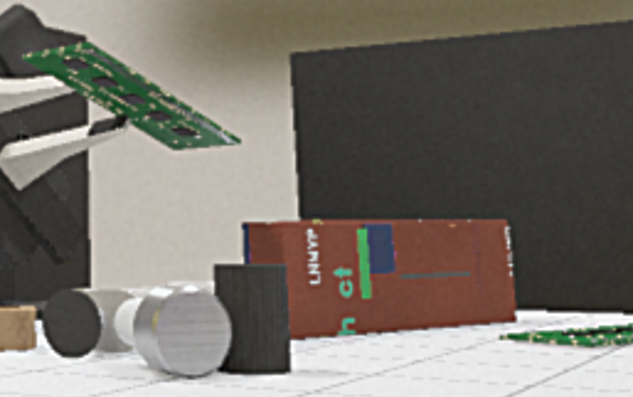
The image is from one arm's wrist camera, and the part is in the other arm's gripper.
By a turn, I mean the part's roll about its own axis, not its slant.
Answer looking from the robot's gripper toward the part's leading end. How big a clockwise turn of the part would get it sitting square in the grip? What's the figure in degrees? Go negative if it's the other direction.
-24
